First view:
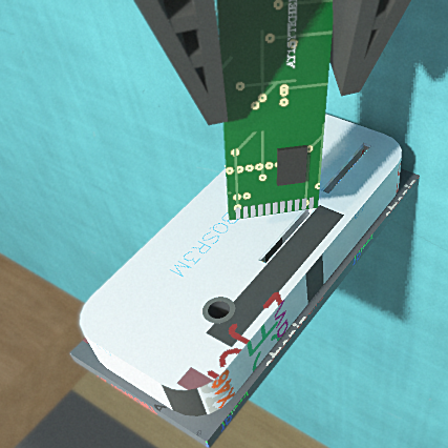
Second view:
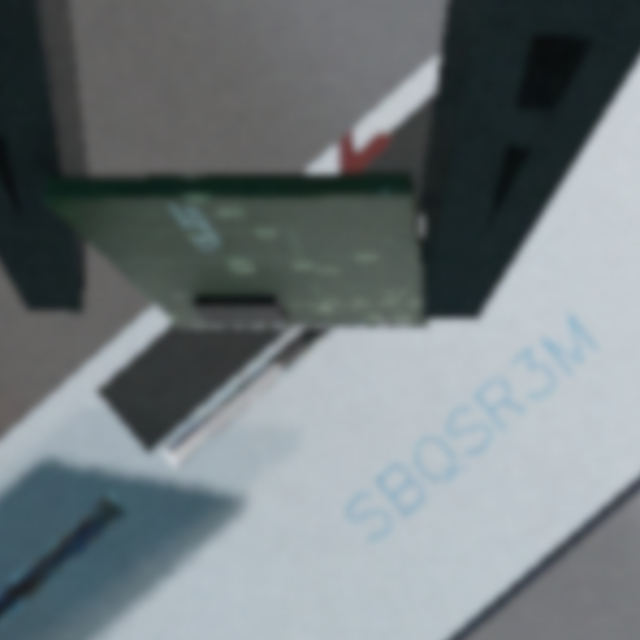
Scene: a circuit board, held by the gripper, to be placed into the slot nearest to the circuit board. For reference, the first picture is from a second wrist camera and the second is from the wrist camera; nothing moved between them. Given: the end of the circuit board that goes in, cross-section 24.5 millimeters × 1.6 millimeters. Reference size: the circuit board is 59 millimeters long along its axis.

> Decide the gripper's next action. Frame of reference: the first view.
Tilt the circuit board's back end 6° to the left and 4° toward the viewer, pivoting on its tip. Roll it 41° anticlockwise, as seen from its back end. Move the circuit board 3.4 mm to the right and 4.0 mm away from the viewer. Then push it straight in.
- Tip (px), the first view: [273, 212]
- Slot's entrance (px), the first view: [288, 232]
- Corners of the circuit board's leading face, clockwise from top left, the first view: [228, 217], [316, 204], [318, 208], [229, 221]
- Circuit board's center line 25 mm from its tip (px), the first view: [274, 130]
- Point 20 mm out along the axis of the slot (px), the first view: [282, 179]
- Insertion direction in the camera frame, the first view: [0.08, 0.60, 0.80]
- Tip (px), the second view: [303, 320]
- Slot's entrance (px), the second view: [261, 377]
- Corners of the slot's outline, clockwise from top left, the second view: [166, 448], [346, 291], [358, 305], [178, 462]
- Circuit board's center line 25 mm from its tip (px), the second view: [278, 275]
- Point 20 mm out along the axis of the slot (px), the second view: [263, 340]
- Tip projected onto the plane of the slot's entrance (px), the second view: [300, 344]
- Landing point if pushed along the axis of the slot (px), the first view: [277, 244]
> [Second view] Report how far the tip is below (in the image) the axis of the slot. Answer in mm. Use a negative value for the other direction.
-3.3
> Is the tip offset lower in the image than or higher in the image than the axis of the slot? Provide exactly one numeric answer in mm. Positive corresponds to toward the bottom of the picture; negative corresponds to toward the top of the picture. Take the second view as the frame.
-3.3
